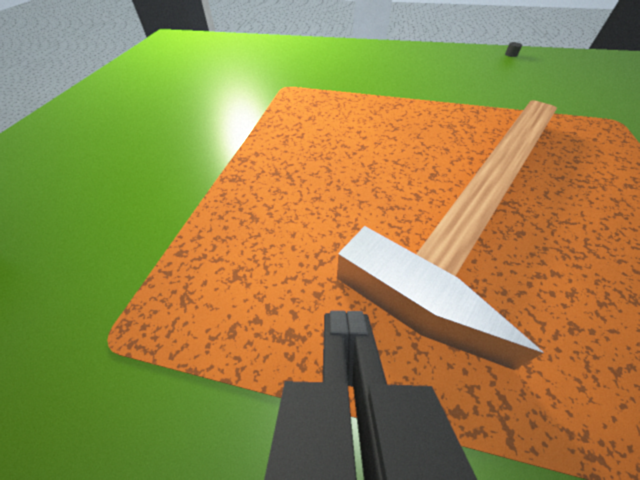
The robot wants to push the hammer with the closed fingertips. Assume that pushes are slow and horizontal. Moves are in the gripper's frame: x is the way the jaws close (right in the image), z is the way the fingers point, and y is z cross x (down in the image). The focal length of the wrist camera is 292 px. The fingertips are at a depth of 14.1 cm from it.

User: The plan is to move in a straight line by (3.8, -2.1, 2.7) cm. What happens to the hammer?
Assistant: It slides along with almost no turn.

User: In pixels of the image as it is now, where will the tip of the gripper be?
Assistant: (412, 276)

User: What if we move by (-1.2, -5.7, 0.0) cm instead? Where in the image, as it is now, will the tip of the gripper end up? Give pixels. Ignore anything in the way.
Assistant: (323, 217)

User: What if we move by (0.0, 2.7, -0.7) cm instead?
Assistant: (344, 393)

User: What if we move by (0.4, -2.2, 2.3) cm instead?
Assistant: (352, 276)

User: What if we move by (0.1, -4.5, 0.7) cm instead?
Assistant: (349, 241)
